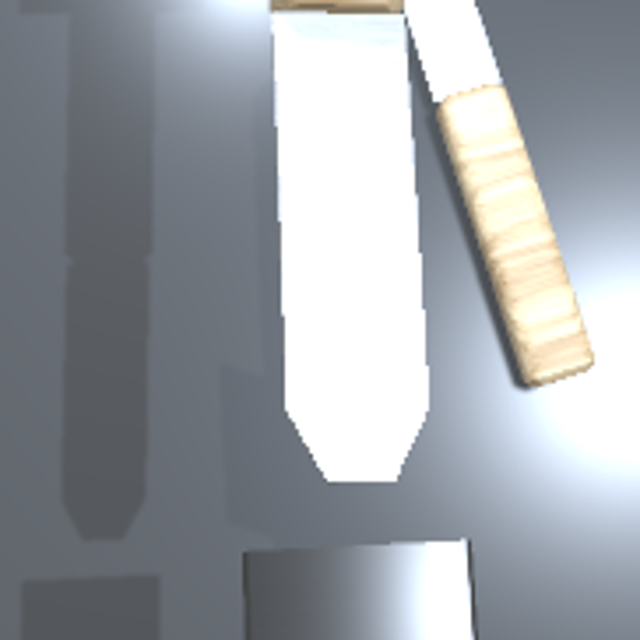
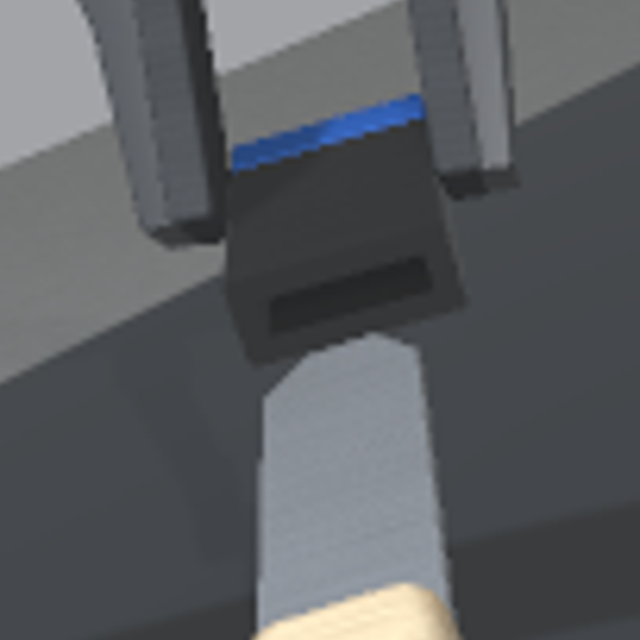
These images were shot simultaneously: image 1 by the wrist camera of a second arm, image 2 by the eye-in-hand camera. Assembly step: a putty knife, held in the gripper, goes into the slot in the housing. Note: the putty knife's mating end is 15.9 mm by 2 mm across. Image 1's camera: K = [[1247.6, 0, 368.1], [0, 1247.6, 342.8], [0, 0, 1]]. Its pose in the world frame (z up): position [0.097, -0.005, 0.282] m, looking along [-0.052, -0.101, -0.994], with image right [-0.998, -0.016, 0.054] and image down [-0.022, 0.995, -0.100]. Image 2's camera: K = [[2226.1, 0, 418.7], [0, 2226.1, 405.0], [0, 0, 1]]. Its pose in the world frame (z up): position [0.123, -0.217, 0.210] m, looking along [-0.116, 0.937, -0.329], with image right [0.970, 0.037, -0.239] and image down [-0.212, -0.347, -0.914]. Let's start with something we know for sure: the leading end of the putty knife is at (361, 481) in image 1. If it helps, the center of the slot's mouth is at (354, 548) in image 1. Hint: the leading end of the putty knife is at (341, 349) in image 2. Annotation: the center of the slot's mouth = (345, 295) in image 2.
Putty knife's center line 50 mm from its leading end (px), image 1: (340, 62)
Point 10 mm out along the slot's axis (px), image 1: (349, 455)
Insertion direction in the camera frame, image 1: [0.05, 0.98, -0.20]
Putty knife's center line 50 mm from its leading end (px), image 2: (353, 605)
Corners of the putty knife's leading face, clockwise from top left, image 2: (305, 356), (374, 333), (377, 342), (308, 365)
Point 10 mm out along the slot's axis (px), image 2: (347, 334)
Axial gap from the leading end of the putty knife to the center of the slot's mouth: 7.4 mm
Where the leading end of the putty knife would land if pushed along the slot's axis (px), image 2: (340, 320)
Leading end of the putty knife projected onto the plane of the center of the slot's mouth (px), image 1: (364, 548)
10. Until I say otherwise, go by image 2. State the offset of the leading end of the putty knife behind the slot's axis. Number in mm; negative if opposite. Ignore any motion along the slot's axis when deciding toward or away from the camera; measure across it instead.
2.8
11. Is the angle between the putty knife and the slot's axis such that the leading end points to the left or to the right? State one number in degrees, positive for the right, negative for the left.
0
